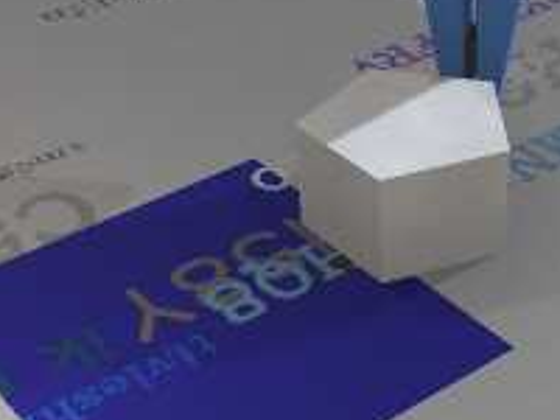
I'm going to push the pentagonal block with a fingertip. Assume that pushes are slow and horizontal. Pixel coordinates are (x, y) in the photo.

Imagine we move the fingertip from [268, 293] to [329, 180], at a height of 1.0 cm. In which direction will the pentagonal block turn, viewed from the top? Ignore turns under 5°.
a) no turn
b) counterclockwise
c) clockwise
c
